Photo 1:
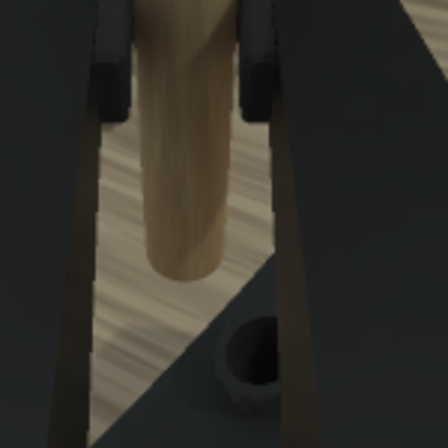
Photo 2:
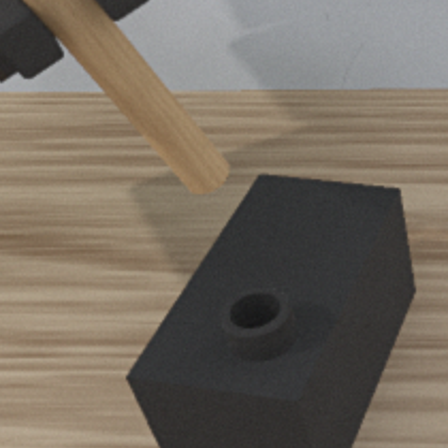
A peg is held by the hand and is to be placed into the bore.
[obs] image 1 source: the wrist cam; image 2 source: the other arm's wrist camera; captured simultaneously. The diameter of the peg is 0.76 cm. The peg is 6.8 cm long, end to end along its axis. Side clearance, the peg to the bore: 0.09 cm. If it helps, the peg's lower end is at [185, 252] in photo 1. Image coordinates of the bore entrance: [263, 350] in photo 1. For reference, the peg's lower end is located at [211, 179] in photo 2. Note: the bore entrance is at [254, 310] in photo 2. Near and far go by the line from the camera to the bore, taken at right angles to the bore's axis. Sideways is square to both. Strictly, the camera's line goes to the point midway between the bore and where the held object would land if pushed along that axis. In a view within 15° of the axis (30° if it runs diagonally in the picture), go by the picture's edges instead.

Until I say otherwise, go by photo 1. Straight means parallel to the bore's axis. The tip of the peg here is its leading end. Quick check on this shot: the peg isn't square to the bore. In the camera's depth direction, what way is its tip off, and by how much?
Away from the camera, 10°
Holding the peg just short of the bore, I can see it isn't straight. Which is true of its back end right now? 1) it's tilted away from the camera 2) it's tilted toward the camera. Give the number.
2
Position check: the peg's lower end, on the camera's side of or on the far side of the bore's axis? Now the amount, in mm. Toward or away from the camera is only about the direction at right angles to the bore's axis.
camera's side, 2.0 mm
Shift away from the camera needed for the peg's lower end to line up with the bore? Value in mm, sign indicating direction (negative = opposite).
2.0
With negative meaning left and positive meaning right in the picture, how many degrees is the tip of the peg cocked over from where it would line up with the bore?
-16°
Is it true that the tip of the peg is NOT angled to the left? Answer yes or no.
no
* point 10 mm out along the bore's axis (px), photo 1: [239, 314]
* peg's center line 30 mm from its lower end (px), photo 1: [185, 58]
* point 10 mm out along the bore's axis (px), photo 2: [242, 270]
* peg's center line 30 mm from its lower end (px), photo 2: [93, 39]
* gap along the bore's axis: 28.7 mm
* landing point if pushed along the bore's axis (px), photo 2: [250, 303]
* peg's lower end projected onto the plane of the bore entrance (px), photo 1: [264, 366]
